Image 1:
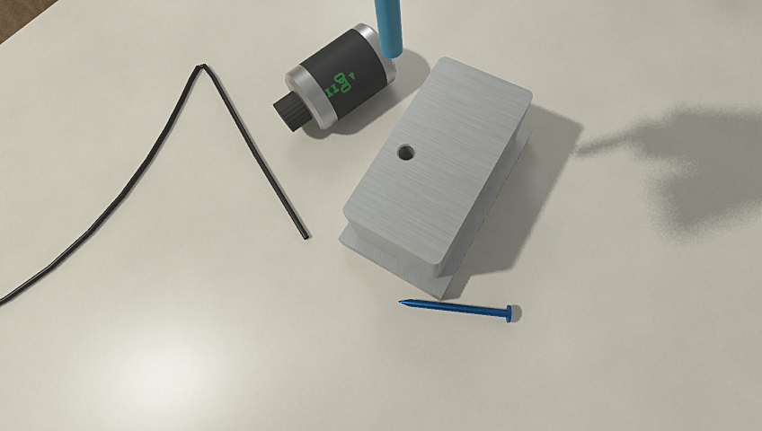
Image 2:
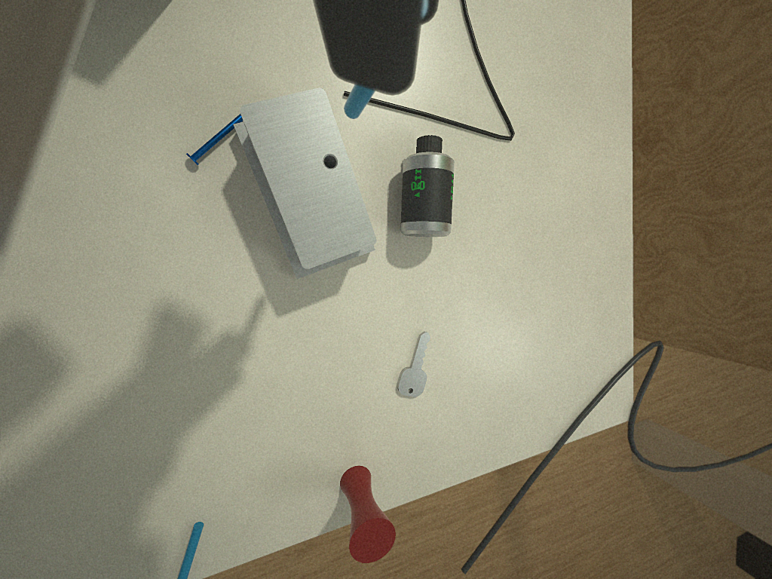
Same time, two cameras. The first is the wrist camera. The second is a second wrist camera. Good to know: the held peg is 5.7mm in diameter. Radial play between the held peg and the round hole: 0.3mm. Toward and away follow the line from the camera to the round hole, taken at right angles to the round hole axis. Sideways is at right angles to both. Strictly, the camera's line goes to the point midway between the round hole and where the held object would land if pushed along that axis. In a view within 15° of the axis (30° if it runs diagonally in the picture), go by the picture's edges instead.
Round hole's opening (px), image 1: (406, 152)
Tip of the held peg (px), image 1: (391, 49)
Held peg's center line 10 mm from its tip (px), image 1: (388, 18)
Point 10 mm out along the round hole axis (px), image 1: (405, 139)
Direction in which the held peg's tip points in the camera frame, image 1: [0.10, 0.37, 0.93]
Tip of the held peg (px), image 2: (352, 109)
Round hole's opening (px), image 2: (330, 161)
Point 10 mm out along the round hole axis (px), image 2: (332, 155)
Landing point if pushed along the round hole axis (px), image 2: (331, 159)
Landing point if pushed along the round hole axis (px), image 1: (404, 152)
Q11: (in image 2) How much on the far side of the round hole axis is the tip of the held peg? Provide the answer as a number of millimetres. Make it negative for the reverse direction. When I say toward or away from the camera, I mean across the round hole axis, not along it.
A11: +0.9
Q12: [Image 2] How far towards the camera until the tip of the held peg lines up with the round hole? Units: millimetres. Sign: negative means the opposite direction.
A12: +0.9
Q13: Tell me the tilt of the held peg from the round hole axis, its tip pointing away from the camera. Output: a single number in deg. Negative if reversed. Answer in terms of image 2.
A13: +1
